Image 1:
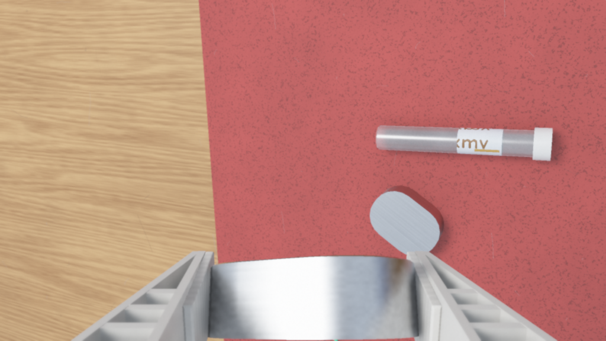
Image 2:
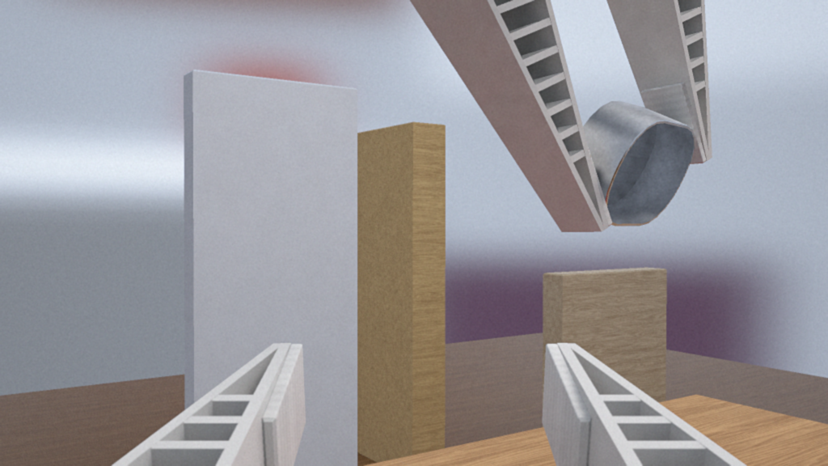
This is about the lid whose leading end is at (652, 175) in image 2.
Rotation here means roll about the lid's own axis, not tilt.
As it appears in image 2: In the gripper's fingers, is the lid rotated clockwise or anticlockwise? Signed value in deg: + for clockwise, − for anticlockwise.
28
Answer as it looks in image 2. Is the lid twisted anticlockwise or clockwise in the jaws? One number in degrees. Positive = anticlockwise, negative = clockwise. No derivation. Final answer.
-28
